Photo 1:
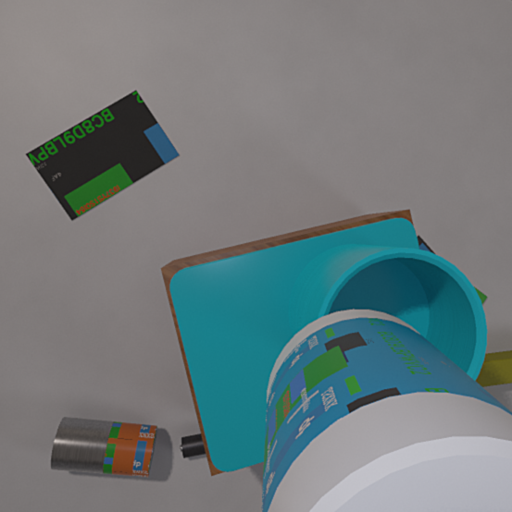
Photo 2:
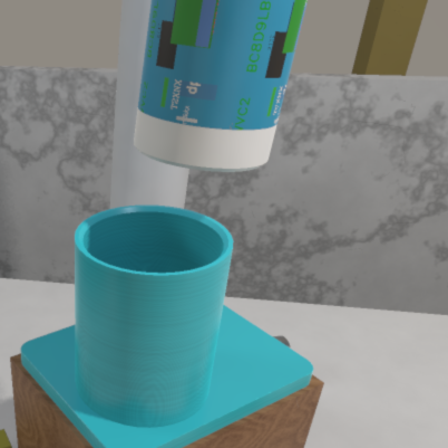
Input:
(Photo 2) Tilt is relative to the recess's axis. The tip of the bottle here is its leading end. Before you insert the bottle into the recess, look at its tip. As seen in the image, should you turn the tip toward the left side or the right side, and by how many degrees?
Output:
The right side, 4.0 degrees

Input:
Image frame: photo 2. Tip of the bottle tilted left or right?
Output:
Left

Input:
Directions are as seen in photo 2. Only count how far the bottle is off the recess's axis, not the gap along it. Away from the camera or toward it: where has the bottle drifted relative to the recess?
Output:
Away from it

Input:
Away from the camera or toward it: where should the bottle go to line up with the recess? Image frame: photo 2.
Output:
Toward it

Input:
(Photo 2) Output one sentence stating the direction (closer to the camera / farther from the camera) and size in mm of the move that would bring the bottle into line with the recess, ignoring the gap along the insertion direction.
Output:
Move it 26 mm closer to the camera.

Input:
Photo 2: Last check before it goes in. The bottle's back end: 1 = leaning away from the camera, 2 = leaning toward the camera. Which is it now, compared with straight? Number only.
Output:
1

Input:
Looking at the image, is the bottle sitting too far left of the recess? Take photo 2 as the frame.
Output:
No

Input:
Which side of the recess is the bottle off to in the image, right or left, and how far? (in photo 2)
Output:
Right, 18 mm

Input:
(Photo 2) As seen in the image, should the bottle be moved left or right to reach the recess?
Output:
Left
